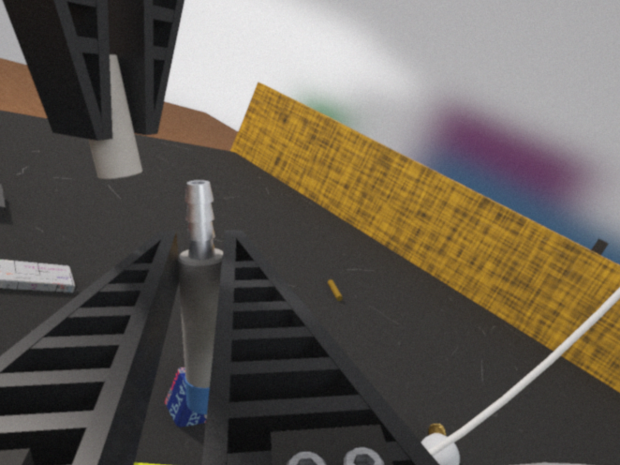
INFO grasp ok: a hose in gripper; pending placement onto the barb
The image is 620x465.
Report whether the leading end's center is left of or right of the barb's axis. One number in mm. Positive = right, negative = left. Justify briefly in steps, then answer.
Leading end at (120,174), barb at (198,182)
Gap along the axis ≈ 1.5 mm
Pushed straight on, it lands at (121,180)
Its miss has a component of 76.6 px left
Scale that way ≈ 3.59 px/mm
Offset = 76.6 / 3.59 = 21.3 mm
Answer: -21.3

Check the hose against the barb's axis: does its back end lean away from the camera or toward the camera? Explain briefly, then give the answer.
Leading end at (120,174)
10 mm back along its center line: (112,140)
If it were straight, that would be at (117,140)
The difference has a component of 0.2 px away from the camera
At about 0.52 px/mm, that's 0.2 / 0.52 = 0.4 mm
Its back end leans asin(0.4 / 10) = 2° that way, so its leading end points toward the camera
Answer: away

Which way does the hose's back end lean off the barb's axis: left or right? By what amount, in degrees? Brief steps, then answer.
Leading end at (120,174)
10 mm back along its center line: (112,140)
If it were straight, that would be at (117,140)
The difference has a component of 4.8 px left
At about 3.77 px/mm, that's 4.8 / 3.77 = 1.3 mm
Its back end leans asin(1.3 / 10) = 7° that way, so its leading end points right
Answer: left, 7°

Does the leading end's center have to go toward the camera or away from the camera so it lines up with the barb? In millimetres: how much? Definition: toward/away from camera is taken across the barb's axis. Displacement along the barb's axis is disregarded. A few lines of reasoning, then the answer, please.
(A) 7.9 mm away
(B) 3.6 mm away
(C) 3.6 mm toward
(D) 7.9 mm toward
Leading end at (120,174), barb at (198,182)
Gap along the axis ≈ 1.5 mm
Pushed straight on, it lands at (121,180)
Its miss has a component of 5.7 px away from the camera
Scale that way ≈ 0.72 px/mm
Offset = 5.7 / 0.72 = 7.9 mm
Answer: D
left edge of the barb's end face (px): (186,183)
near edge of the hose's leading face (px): (119,178)
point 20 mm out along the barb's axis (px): (194,111)
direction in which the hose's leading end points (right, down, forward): [0.11, 0.94, 0.32]
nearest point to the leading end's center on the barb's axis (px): (198,177)
